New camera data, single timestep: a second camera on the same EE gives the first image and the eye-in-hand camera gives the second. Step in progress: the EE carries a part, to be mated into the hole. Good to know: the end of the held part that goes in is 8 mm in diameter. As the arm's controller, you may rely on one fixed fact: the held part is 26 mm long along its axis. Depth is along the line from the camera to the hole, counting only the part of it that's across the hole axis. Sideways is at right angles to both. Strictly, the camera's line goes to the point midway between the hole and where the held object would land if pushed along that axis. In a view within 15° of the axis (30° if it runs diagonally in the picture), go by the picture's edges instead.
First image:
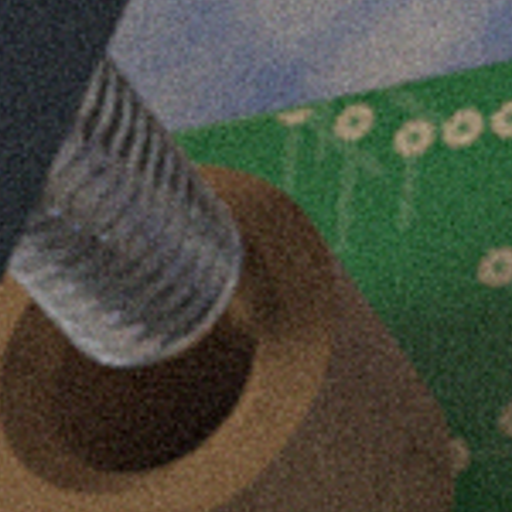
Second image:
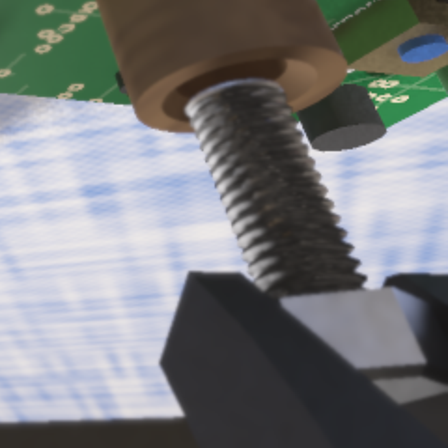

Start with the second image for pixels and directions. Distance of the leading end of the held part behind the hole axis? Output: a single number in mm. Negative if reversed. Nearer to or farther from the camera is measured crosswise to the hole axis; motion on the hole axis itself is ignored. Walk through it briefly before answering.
The second image: tip at (232, 97), hole at (237, 92)
The first image: tip at (155, 283), hole at (133, 354)
Let g be the gap along the axis, d the offset away from the second image's camera, and s the offset to the right in the second image
s ≈ -0.5 mm
In the second image it looks 0.3 mm out along the axis: 0.92 g + 0.4 d = 0.3
In the first image it looks 2.5 mm across the axis (right is positive): -1.0 d + 0.1 s = 2.5
Solving: g = 1.4 mm, d = -2.6 mm
Answer: -2.6
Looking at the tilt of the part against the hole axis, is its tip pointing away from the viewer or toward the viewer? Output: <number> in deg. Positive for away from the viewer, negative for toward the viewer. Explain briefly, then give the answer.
If it were straight, the part would be seen about 67° from end-on
It's seen about 67° from end-on
Its tail end leans 67 - 67 = 0°
Answer: 0
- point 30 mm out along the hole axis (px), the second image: (377, 429)
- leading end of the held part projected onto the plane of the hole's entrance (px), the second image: (226, 83)
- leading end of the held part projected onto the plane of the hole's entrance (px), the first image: (170, 301)
